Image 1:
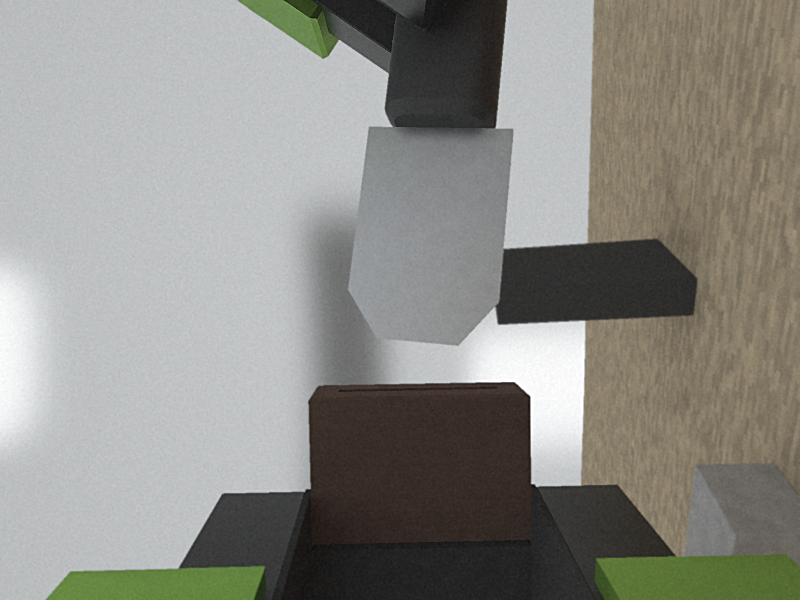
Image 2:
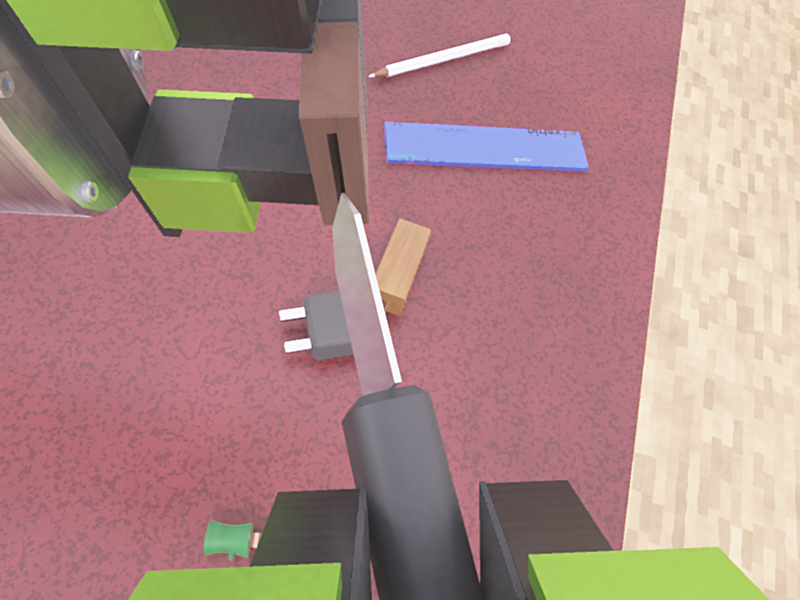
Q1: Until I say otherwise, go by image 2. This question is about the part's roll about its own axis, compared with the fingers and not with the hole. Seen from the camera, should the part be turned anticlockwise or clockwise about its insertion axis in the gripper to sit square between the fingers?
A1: Anticlockwise
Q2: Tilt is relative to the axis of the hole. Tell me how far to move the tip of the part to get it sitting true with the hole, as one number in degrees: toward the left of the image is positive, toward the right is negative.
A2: -12°
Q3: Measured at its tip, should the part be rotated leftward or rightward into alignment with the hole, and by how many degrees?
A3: Rightward, 12°
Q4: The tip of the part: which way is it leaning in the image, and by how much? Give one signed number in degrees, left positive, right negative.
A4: 12°
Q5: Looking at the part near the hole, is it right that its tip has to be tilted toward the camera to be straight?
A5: No
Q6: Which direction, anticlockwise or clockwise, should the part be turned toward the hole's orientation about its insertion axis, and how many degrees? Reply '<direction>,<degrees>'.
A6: anticlockwise,13
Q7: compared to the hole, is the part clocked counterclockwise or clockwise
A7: clockwise
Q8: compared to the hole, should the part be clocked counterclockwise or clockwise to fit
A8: counterclockwise
